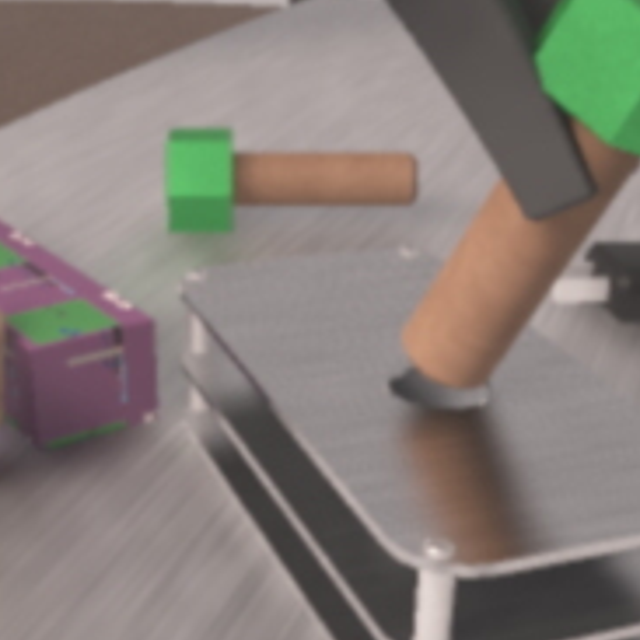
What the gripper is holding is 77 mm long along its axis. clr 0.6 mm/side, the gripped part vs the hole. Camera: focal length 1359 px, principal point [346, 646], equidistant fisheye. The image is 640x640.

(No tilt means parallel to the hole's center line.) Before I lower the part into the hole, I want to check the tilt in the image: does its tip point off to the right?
No
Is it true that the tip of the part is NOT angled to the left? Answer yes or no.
no
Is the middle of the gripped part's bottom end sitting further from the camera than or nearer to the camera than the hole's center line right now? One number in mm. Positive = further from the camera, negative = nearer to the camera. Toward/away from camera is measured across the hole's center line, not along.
-1.1
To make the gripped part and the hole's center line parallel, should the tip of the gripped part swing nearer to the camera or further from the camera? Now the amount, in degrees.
Nearer, 11°
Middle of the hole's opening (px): [440, 381]
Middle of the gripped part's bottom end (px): [440, 362]
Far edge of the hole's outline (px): [441, 361]
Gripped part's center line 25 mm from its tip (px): [510, 256]
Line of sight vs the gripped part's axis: 59°
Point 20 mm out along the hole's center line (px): [446, 277]
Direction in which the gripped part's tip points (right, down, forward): [-0.43, 0.59, 0.68]
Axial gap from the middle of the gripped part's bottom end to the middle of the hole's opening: 4.2 mm
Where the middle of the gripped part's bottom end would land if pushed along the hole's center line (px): [439, 384]
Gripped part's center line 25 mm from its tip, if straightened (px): [449, 228]
